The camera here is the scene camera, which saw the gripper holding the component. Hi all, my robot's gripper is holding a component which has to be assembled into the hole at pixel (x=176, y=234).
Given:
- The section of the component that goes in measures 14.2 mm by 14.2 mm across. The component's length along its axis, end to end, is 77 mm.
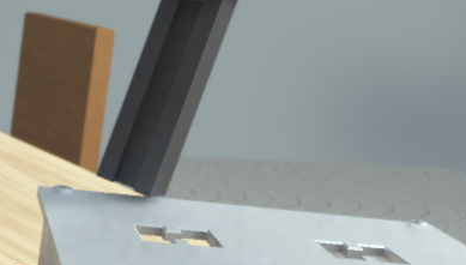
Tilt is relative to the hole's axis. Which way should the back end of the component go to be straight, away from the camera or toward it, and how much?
Toward the camera, 3 degrees.
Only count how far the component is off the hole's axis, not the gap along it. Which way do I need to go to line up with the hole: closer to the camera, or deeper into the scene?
Closer to the camera.
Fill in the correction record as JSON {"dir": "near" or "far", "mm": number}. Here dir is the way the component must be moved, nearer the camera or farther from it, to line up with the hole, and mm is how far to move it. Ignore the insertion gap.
{"dir": "near", "mm": 39.7}
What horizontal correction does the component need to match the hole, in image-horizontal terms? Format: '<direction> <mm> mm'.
right 11.8 mm
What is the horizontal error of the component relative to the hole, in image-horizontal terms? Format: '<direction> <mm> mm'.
left 11.8 mm
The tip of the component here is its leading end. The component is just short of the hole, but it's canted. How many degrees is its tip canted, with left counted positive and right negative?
+13°
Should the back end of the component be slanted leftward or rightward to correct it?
It should be slanted leftward.
